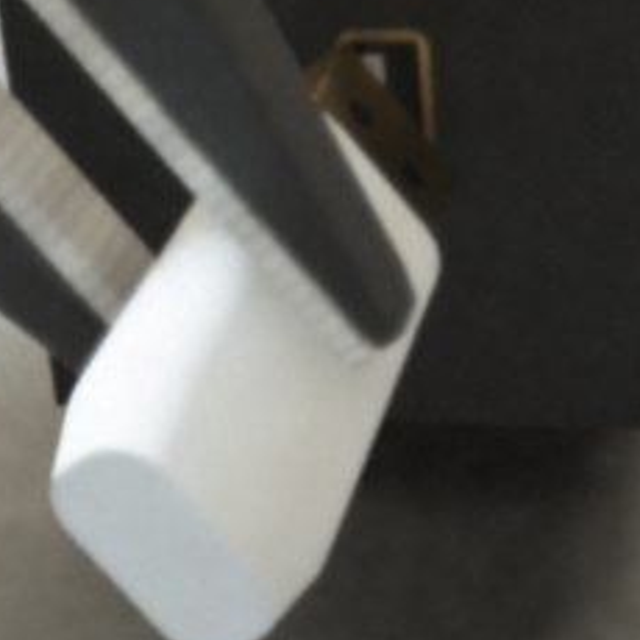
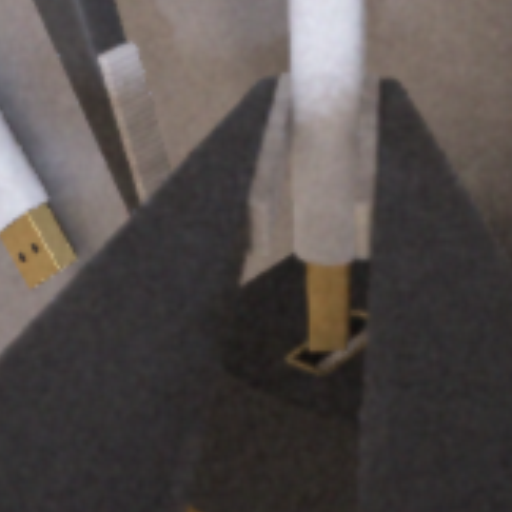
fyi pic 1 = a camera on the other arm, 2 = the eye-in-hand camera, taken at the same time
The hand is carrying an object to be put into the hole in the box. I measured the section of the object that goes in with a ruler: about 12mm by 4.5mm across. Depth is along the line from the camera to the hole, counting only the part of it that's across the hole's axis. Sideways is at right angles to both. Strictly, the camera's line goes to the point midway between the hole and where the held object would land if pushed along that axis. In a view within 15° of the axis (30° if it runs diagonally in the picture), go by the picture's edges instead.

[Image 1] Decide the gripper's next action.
Swing the object's back end 2° toward the camera, pivoting on its tip. Roll it 35° clockwise, as seen from its back end. Move the object 0.1 cm right and 0.1 cm away from the camera. Then push it straight in.
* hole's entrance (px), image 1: [387, 126]
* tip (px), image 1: [379, 125]
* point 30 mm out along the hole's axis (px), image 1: [283, 335]
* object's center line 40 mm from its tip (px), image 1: [212, 453]
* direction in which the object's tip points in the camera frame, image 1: [0.21, -0.44, 0.87]
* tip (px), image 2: [330, 325]
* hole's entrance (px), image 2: [339, 341]
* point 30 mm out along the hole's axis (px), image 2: [329, 114]
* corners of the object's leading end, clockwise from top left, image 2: [315, 299], [351, 300], [347, 352], [308, 352]
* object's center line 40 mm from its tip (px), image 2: [328, 6]
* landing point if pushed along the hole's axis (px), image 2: [331, 346]
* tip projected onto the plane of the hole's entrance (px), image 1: [387, 108]
